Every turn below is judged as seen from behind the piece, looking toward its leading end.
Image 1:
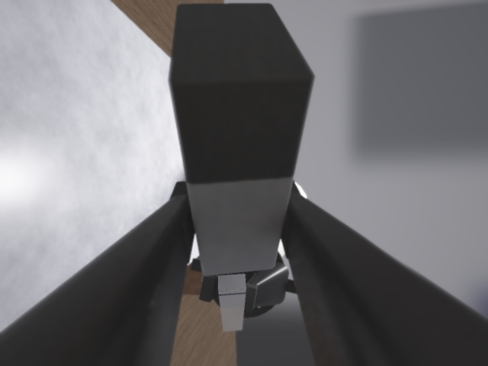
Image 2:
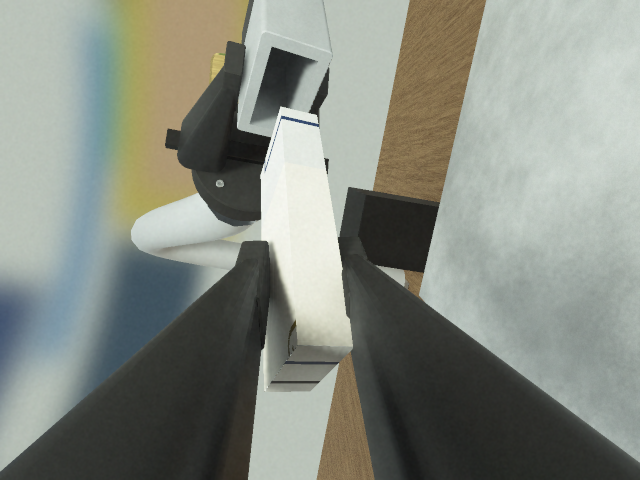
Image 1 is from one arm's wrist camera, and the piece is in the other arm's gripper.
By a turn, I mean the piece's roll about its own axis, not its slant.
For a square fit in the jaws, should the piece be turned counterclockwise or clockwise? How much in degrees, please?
Counterclockwise, 18°

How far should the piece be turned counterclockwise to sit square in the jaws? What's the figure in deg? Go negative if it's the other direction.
18
